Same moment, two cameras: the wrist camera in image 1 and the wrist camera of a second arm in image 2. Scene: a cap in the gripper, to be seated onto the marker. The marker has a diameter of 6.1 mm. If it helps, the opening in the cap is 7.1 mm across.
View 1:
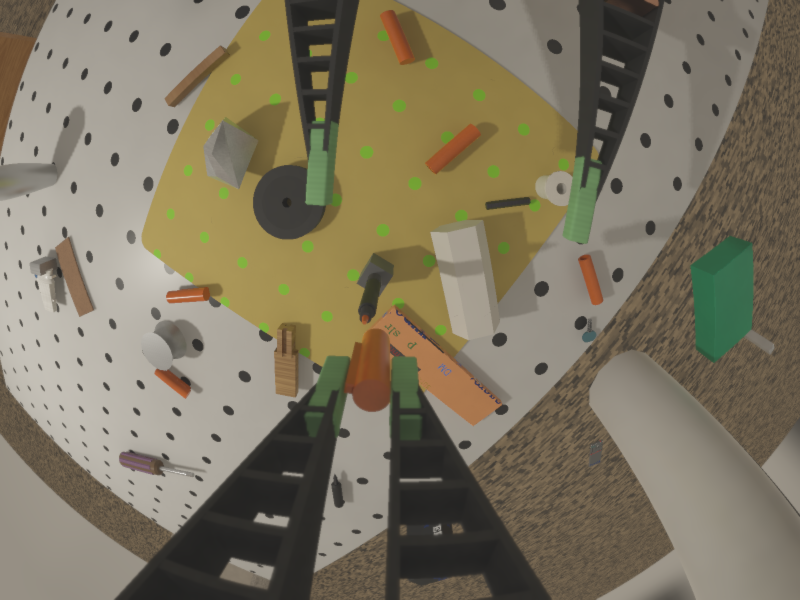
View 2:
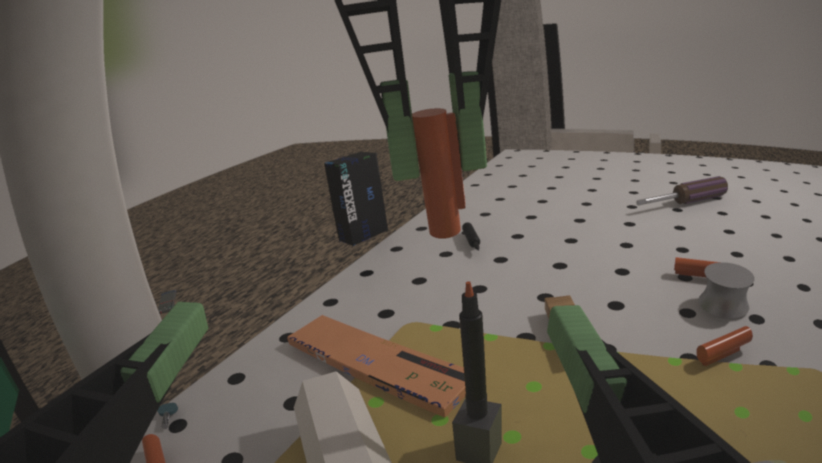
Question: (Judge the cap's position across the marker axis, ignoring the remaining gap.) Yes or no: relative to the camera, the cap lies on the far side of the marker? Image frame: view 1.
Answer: No
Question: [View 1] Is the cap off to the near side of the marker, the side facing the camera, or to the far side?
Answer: near
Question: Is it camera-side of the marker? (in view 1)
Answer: Yes.
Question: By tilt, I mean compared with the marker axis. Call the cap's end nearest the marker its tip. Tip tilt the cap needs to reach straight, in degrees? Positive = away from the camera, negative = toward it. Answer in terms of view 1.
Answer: -6°
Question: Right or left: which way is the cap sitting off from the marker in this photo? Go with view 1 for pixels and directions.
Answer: right
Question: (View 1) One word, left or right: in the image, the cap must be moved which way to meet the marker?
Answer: left
